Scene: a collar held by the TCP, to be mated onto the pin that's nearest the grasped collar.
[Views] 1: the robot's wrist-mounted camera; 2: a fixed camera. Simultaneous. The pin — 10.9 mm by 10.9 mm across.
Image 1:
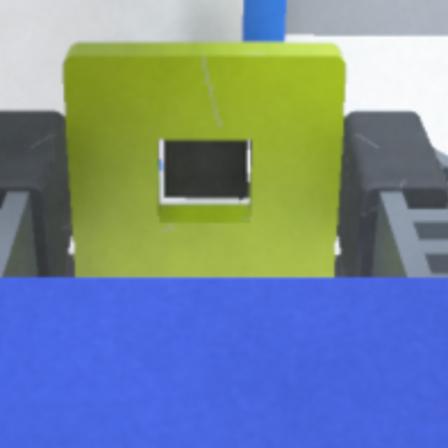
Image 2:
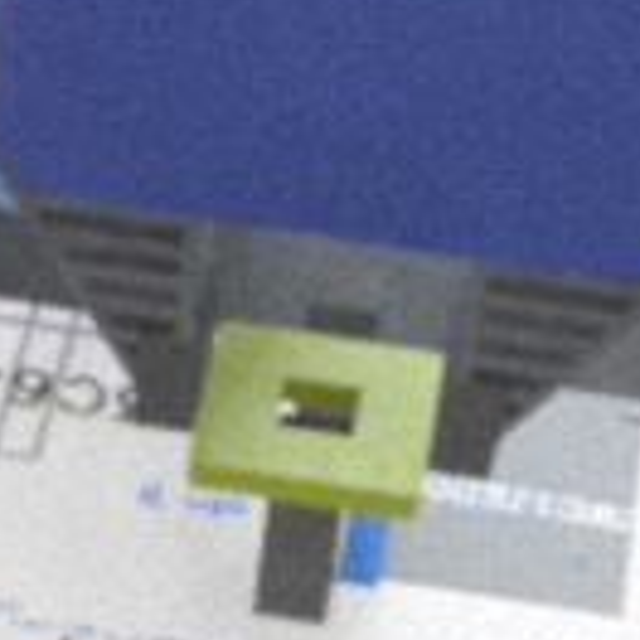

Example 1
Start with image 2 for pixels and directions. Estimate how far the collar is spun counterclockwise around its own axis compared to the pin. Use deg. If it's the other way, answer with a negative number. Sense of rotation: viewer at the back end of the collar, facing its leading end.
0
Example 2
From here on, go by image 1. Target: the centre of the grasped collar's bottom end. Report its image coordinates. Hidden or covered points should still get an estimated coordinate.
[204, 164]
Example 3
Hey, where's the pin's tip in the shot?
[205, 161]
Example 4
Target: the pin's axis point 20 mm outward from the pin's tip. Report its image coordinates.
[206, 243]
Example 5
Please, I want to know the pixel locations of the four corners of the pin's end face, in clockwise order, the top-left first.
[162, 122], [249, 123], [247, 198], [163, 198]
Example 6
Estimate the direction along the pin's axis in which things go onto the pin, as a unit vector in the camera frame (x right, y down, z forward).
[0.00, -0.41, 0.91]
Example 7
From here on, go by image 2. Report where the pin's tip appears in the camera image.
[314, 441]
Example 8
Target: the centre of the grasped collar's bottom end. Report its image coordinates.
[314, 433]
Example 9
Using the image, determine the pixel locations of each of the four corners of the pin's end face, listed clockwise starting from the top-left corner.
[282, 412], [356, 424], [347, 470], [271, 458]
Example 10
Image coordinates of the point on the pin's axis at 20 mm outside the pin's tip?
[329, 330]
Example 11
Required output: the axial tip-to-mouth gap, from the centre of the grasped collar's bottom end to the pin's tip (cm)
0.1 cm
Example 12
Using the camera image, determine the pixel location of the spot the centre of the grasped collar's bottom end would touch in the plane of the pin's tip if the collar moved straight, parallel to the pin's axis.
[313, 440]
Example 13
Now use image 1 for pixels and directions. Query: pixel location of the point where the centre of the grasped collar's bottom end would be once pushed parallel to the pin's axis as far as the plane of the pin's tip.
[204, 159]
